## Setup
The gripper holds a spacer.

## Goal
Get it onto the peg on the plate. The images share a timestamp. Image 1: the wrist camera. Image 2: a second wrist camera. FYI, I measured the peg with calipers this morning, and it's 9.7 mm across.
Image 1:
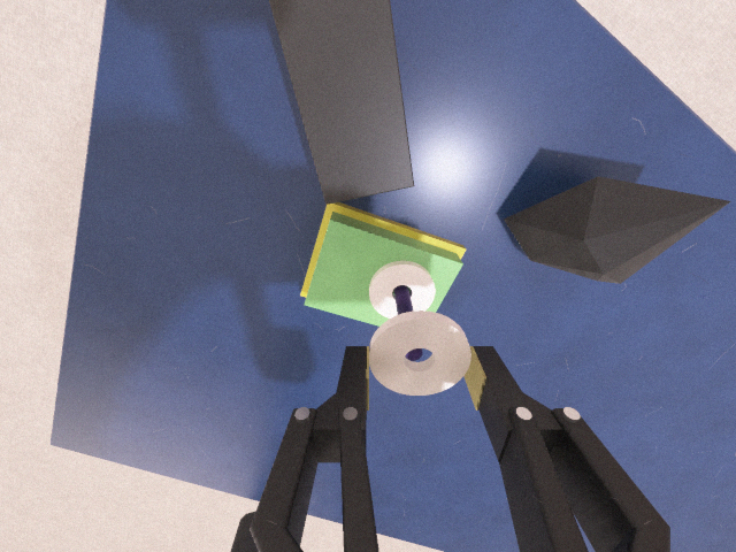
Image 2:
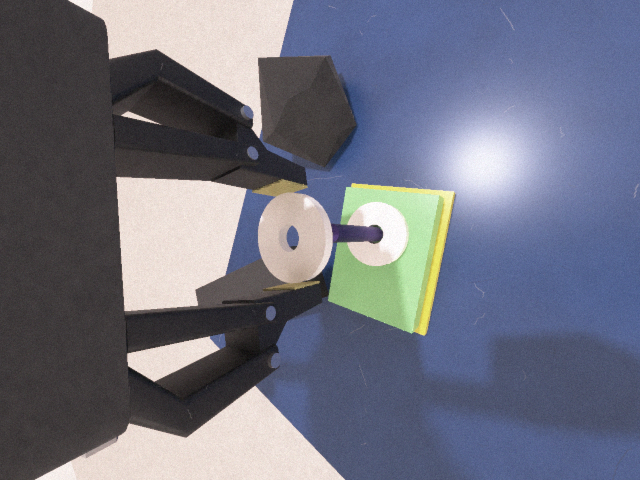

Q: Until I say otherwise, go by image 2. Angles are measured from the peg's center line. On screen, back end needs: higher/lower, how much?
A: Higher, 2°
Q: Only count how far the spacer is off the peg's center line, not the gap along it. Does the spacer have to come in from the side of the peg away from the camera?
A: Yes
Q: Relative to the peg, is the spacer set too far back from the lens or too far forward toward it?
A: Too far back from the lens, 12.4 mm.
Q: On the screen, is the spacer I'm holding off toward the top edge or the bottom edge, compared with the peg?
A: bottom
